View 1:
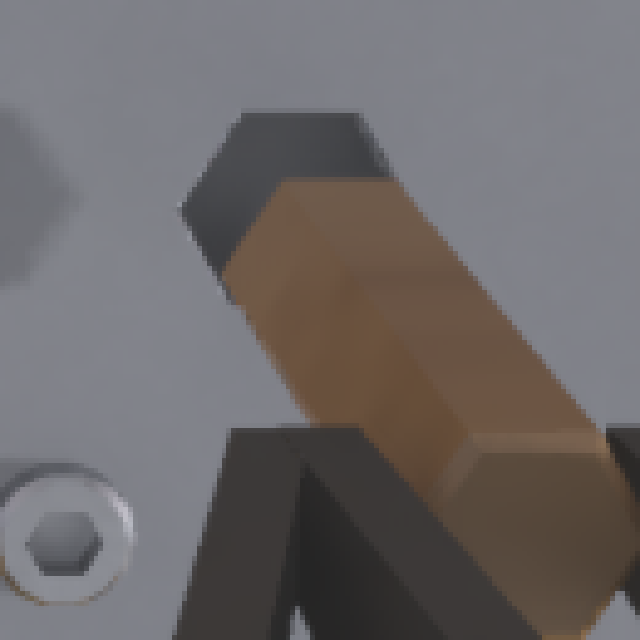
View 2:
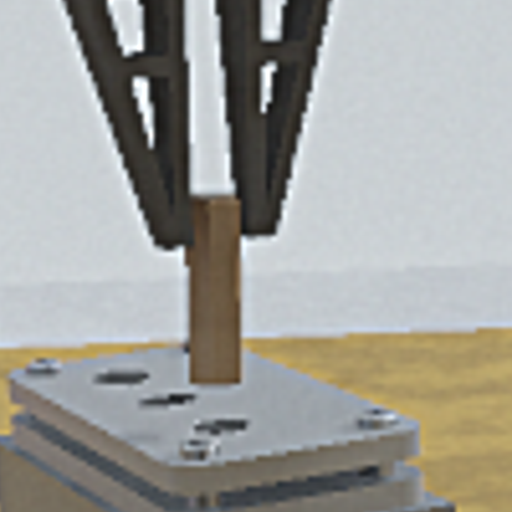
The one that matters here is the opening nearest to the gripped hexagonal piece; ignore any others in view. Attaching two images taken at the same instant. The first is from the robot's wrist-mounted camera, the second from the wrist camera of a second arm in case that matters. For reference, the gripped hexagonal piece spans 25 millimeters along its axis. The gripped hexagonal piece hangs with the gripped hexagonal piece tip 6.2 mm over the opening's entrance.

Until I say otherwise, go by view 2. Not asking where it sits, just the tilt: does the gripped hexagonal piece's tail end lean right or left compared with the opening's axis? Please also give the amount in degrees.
2° right
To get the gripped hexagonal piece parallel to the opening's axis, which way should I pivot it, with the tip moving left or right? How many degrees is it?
2° right
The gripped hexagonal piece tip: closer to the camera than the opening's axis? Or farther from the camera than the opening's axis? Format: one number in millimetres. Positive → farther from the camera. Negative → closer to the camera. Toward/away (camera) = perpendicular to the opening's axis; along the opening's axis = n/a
-0.1
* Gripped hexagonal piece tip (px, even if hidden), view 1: (329, 268)
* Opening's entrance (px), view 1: (294, 211)
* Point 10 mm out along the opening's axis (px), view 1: (356, 299)
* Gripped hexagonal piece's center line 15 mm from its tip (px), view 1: (444, 425)
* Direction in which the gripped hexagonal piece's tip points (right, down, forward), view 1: [-0.03, -0.27, 0.96]
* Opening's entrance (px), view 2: (219, 426)
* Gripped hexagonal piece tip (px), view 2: (217, 381)
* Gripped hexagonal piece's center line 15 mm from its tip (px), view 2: (214, 269)
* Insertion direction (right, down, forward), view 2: [0.06, 0.93, 0.35]
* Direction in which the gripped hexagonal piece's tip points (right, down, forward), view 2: [0.03, 0.93, 0.36]
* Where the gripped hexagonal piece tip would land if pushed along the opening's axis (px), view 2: (219, 426)
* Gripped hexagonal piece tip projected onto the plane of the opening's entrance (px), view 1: (292, 214)
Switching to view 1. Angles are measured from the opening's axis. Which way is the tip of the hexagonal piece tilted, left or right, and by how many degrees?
Left, 2 degrees
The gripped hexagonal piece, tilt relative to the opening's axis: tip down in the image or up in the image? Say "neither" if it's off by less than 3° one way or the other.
neither
